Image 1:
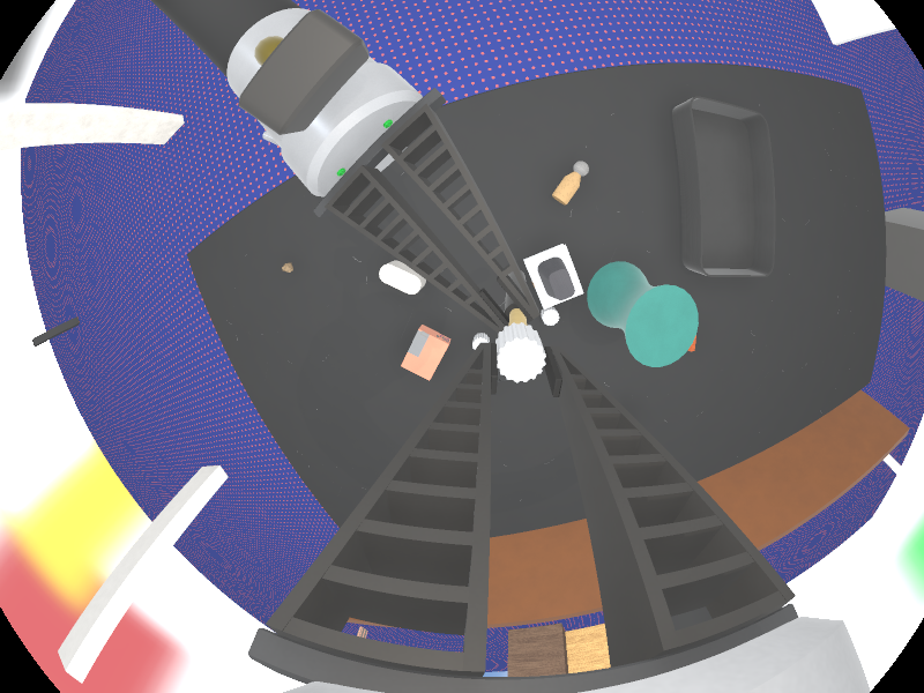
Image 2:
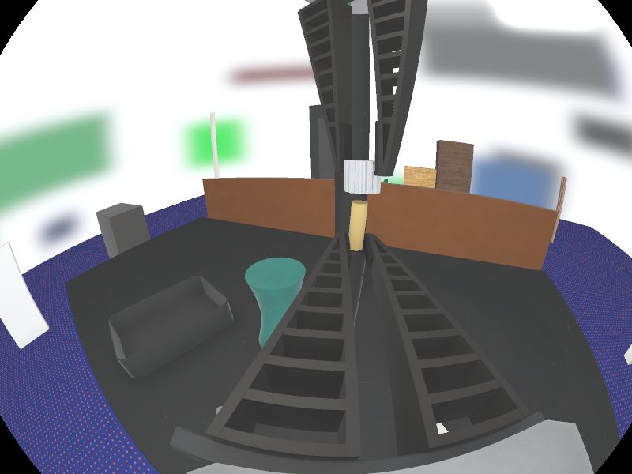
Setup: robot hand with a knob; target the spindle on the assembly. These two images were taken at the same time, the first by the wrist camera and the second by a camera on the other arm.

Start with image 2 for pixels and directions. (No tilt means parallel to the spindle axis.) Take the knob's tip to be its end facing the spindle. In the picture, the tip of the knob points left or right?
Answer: right
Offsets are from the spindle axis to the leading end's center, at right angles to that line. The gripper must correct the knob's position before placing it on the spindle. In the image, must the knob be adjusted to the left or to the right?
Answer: To the left
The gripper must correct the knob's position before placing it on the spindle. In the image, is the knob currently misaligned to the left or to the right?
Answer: To the right
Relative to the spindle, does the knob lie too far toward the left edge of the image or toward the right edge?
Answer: It lies too far toward the right edge.
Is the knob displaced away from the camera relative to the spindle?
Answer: Yes
